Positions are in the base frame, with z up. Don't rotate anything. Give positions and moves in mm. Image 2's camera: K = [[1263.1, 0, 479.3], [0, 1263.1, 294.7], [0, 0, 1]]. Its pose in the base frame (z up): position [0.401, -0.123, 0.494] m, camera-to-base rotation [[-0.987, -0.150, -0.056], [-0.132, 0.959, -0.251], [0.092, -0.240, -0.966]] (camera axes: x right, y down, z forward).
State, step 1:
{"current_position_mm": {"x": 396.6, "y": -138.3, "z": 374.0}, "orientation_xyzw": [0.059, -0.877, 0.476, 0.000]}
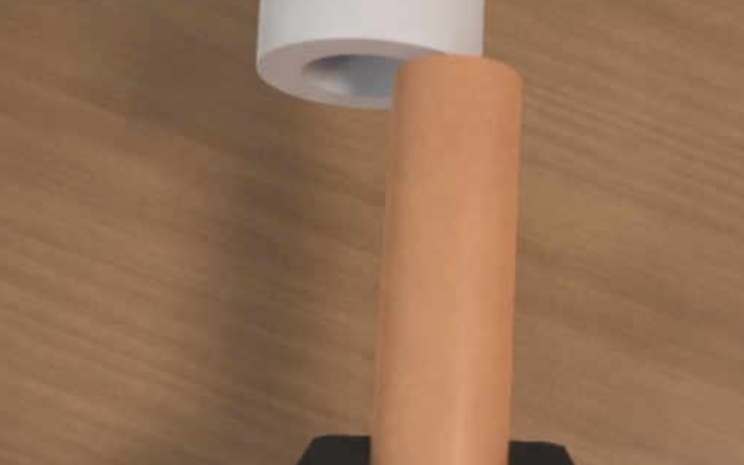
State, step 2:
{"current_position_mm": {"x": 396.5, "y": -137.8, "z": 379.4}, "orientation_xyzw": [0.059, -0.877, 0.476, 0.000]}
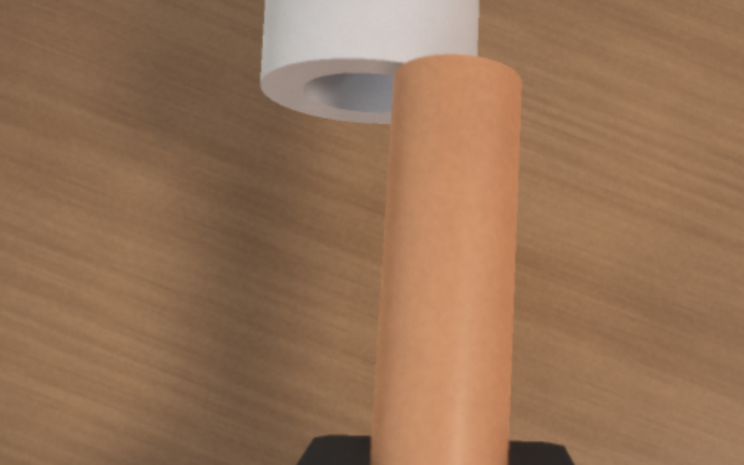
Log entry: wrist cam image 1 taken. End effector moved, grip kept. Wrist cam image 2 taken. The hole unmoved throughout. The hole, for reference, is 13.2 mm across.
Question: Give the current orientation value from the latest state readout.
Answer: [0.059, -0.877, 0.476, 0.000]

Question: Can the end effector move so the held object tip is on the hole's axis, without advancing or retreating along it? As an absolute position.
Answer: {"x": 405.0, "y": -137.7, "z": 371.5}

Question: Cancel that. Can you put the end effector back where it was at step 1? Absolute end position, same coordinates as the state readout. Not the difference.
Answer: {"x": 396.6, "y": -138.3, "z": 374.0}
